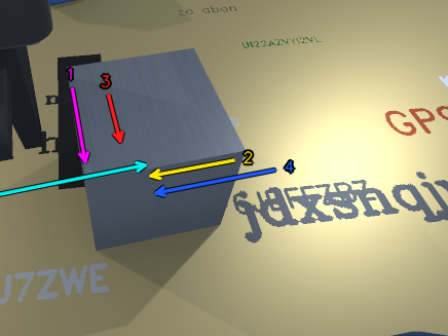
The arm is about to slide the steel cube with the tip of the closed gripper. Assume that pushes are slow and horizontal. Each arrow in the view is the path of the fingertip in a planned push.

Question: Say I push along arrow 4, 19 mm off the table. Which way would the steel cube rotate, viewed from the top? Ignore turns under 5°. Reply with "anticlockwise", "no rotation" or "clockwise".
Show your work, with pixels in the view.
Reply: The push goes from [274, 169] to [156, 193].
In the view, it goes mostly left.
The center of mass is at [145, 148]. Projected to the push's height, it's at [144, 159].
The push's line passes below the center of mass.
Pushing left, below the center of mass, turns it clockwise.
Answer: clockwise
